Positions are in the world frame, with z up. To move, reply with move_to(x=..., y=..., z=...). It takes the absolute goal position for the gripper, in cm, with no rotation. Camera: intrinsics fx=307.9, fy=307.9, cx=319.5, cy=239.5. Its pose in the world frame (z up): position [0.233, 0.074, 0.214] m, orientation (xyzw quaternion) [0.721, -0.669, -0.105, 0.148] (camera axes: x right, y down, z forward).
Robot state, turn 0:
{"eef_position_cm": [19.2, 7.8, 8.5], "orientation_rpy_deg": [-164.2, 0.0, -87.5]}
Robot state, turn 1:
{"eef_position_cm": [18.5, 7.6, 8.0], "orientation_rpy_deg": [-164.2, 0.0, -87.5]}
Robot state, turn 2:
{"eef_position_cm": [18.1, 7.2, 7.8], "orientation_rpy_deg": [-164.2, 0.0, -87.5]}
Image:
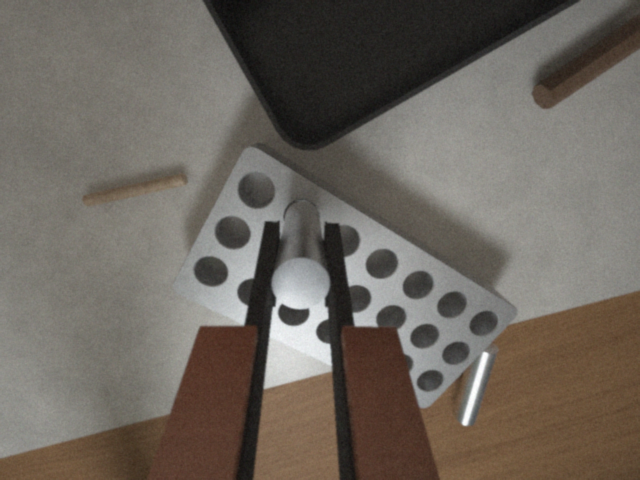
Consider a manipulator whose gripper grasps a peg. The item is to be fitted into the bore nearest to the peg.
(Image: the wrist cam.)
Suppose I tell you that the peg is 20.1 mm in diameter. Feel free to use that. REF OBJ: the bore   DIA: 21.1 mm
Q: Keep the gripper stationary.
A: move_to(x=18.1, y=7.2, z=7.8)
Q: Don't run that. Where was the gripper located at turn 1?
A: [18.5, 7.6, 8.0]
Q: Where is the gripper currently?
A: [18.1, 7.2, 7.8]
